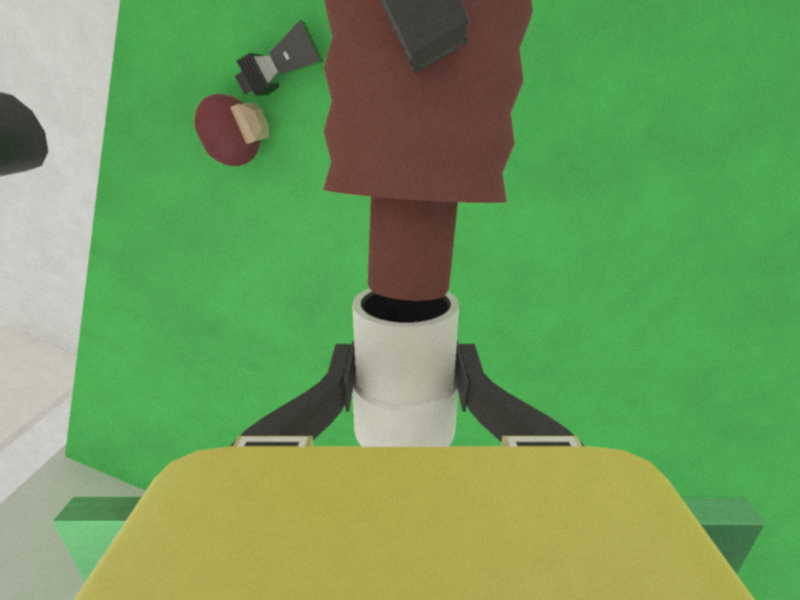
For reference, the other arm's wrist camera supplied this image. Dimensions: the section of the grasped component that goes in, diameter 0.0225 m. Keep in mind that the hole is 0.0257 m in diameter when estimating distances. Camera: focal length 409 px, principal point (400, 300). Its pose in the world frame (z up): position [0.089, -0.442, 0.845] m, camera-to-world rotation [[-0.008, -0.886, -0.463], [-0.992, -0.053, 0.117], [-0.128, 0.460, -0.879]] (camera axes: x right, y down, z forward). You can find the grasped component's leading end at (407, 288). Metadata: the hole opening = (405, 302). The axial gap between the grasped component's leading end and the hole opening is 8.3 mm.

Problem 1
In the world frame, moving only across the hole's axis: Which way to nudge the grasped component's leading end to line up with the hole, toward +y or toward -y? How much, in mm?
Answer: 1.7 mm +y
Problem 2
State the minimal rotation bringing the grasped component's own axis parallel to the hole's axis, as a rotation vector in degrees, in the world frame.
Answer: [0, -8, 3]
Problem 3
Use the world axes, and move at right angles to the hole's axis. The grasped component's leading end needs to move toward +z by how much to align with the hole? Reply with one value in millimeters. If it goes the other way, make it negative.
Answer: -9.1
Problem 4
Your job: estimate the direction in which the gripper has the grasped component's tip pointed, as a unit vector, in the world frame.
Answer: [-0.98, 0.05, 0.19]
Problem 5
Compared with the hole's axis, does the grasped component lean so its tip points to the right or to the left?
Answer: Left
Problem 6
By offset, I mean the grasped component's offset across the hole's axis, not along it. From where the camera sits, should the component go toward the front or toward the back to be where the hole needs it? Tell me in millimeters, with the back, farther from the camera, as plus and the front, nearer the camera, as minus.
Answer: +9.3 mm
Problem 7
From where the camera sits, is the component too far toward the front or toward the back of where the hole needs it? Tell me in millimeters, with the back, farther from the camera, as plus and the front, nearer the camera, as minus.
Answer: -9.3 mm
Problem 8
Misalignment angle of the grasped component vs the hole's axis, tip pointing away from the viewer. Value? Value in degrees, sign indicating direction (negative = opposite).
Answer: -7.2
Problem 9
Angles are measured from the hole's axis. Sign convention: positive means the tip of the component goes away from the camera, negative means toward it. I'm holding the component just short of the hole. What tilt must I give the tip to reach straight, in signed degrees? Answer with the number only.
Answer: 7.2
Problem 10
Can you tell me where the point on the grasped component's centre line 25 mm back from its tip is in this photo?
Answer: (414, 195)
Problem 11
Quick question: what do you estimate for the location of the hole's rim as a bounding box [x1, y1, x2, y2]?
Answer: [363, 286, 447, 321]
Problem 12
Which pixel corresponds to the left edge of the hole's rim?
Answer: (363, 301)
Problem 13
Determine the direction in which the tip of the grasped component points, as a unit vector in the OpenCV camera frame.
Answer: [-0.06, 0.95, 0.29]
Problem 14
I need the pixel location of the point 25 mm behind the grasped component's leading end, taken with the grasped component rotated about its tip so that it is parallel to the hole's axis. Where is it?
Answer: (408, 196)
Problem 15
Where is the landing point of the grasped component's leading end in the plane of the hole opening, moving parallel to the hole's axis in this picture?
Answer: (407, 315)
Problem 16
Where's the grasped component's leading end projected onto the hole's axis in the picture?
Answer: (405, 276)
